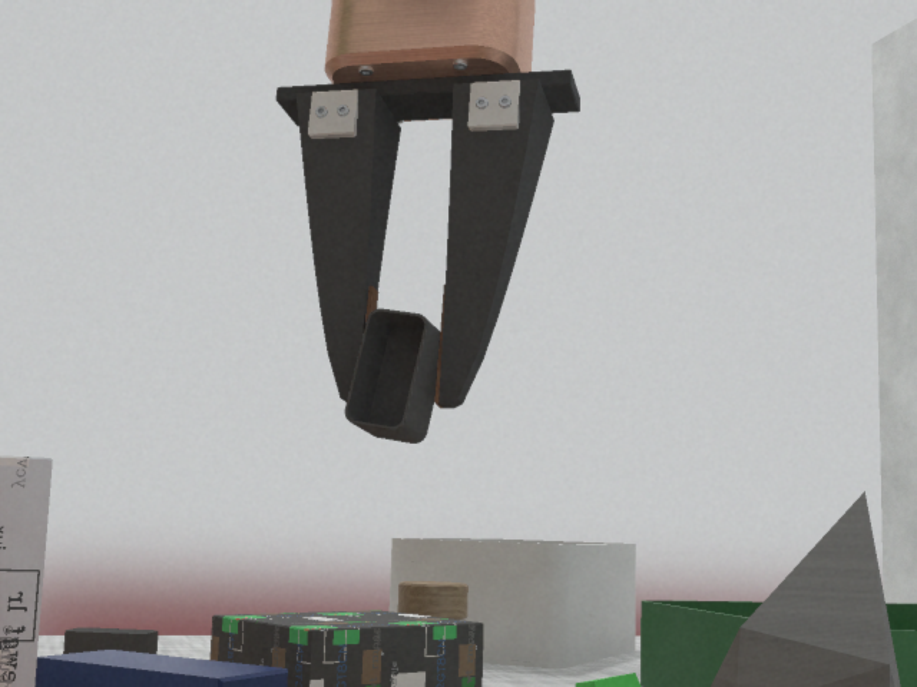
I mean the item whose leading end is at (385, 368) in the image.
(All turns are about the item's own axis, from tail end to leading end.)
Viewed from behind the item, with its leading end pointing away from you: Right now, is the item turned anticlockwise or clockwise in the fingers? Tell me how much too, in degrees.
anticlockwise, 9°

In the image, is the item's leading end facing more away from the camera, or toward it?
toward

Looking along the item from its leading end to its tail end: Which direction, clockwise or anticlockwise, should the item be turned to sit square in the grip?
anticlockwise

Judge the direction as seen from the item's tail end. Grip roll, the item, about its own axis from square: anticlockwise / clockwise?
anticlockwise
